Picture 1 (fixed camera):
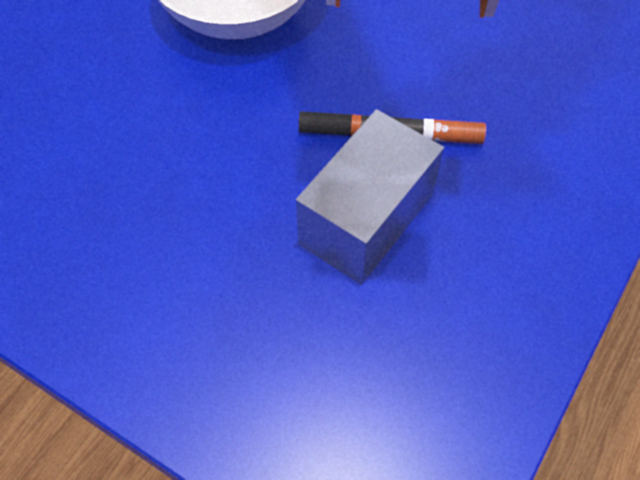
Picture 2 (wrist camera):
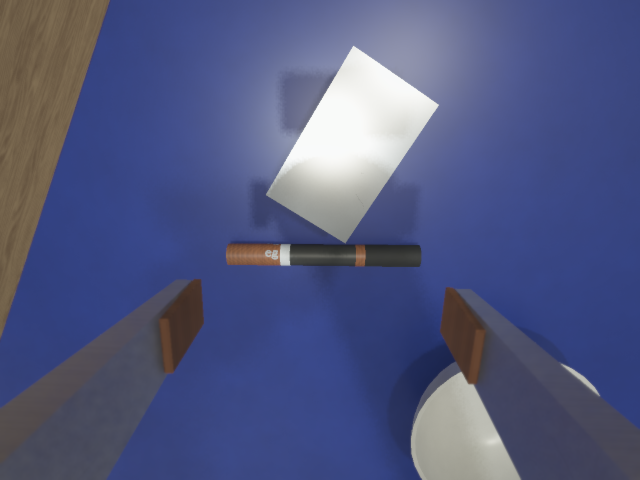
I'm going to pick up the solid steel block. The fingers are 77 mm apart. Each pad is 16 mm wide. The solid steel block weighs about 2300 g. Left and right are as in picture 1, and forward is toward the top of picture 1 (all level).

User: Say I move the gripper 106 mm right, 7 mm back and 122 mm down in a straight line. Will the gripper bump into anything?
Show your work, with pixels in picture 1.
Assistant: Path of the gripper's tip: [409, 2] to [544, 146]
Height above the table: 165 mm to 43 mm
Nothing is in the way.
Answer: No
